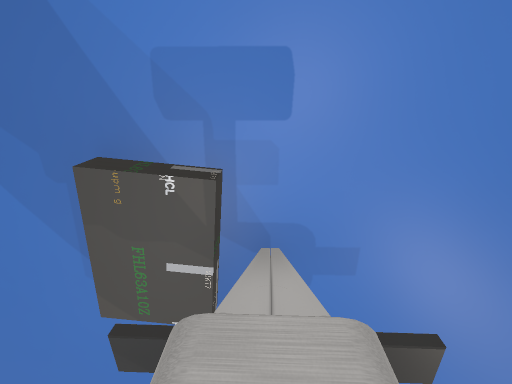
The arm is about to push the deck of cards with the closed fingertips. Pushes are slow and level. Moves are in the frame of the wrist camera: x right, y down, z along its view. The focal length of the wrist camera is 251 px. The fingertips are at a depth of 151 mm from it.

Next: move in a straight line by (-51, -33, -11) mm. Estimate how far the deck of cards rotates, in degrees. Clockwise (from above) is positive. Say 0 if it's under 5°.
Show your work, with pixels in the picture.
The push goes from (270, 255) to (179, 201).
In the picture, it goes mostly left.
The center of mass is at (158, 247). Projected to the push's height, it's at (160, 243).
The push's line passes above the center of mass.
Pushing left, above the center of mass, turns it counterclockwise.
Answer: -31

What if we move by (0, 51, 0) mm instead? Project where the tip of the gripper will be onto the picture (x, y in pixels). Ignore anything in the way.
(270, 341)

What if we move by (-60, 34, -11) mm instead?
(162, 322)

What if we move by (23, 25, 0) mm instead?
(307, 297)

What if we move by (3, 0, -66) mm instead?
(290, 305)
